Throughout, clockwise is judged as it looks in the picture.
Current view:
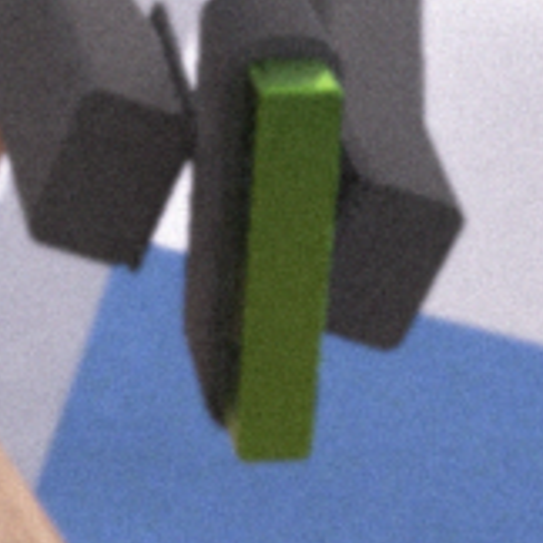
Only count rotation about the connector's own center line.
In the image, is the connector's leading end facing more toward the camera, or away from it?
toward

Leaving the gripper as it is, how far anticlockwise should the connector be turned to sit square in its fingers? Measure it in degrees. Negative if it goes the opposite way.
-20
